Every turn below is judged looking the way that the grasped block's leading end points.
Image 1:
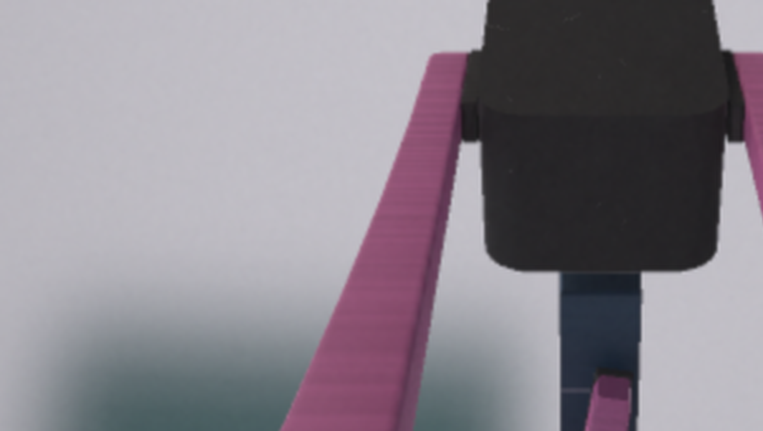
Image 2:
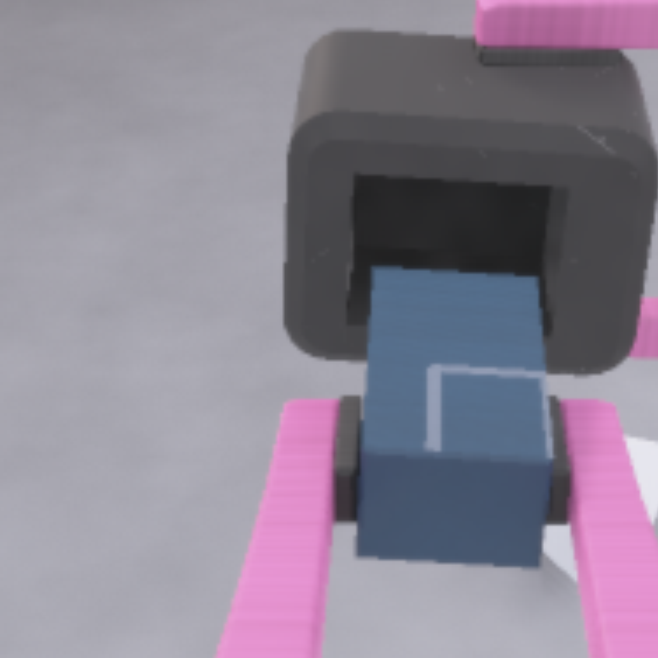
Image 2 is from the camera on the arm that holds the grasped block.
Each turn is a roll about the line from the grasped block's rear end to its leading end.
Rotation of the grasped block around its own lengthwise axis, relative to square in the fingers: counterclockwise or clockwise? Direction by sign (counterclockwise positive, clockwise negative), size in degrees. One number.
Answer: -4
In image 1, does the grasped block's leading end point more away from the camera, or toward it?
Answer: toward
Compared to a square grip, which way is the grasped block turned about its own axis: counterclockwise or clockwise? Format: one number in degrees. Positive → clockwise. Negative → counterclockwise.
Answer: 4
